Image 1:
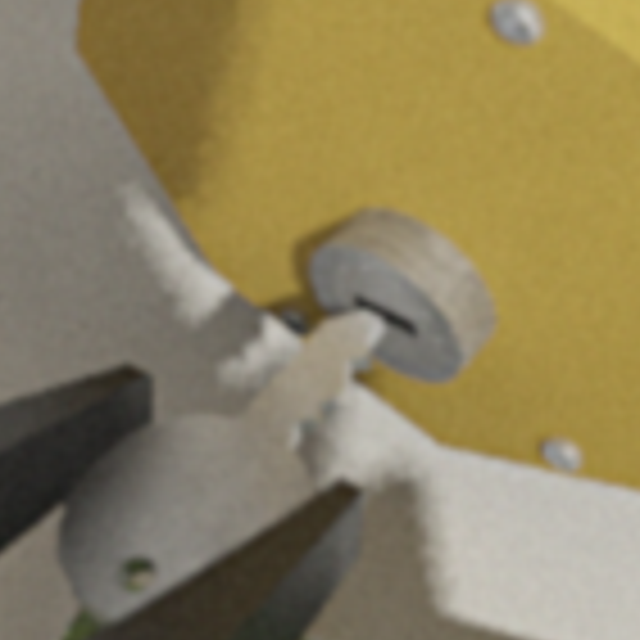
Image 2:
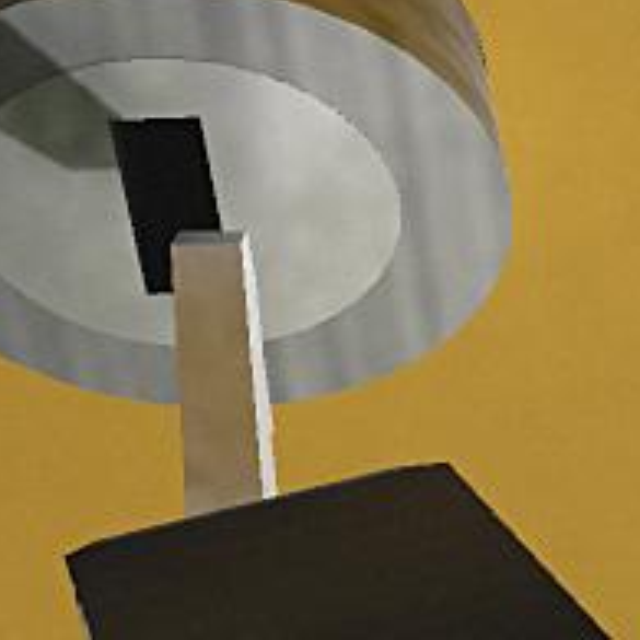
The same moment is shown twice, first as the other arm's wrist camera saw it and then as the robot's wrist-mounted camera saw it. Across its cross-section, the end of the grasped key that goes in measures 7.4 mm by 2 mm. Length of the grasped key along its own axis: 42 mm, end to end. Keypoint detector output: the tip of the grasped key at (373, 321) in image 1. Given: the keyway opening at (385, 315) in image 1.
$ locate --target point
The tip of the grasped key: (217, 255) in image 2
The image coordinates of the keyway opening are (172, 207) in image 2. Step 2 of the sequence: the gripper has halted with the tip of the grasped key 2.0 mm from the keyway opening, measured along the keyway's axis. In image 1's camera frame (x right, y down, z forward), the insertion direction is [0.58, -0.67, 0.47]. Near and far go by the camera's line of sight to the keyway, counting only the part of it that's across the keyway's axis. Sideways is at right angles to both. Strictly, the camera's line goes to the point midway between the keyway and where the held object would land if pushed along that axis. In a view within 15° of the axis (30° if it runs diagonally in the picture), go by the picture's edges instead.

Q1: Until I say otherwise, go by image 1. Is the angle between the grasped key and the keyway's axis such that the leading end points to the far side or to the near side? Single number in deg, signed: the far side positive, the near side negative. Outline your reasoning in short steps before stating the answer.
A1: If it were straight, the grasped key would be seen about 63° from end-on
It's seen about 63° from end-on
Its back end leans 63 - 63 = 0°
So: 0
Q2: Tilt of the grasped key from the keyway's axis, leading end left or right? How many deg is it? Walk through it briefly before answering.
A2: Leading end at (373, 321)
30 mm back along its center line: (190, 526)
If it were straight, that would be at (190, 526)
The difference has a component of 0.0 px right
At about 10.29 px/mm, that's 0.0 / 10.29 = 0.0 mm
Its back end leans asin(0.0 / 30) = 0° that way
So: 0 deg
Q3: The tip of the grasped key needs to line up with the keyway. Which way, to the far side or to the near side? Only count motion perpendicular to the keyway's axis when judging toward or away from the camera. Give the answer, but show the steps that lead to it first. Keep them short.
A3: Image 1: leading end at (373, 321), keyway at (385, 315)
Image 2: leading end at (217, 255), keyway at (172, 207)
Let g be the gap along the axis, d the offset away from image 1's camera, and s the offset to the right in image 1
s ≈ -0.5 mm
In image 1 it looks 1.3 mm out along the axis: 0.89 g + 0.46 d = 1.3
In image 2 it looks 1.2 mm across the axis (right is positive): -0.9 d - 0.43 s = 1.2
Solving: g = 2.0 mm, d = -1.1 mm
So: far side
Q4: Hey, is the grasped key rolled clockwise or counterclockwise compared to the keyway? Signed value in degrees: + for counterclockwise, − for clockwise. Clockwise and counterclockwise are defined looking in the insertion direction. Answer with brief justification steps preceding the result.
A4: Across its leading end, its midline runs from (365, 316) to (382, 325)
Matched to the keyway, that would run from (365, 316) to (382, 325)
So it's rolled about 0°
So: 0
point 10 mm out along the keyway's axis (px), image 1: (328, 379)
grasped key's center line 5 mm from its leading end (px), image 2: (226, 377)
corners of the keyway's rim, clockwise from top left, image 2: (108, 119), (199, 115), (235, 292), (146, 293)
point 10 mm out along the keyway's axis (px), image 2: (186, 453)
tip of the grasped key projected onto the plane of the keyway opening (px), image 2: (213, 209)
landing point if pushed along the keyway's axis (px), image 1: (385, 308)
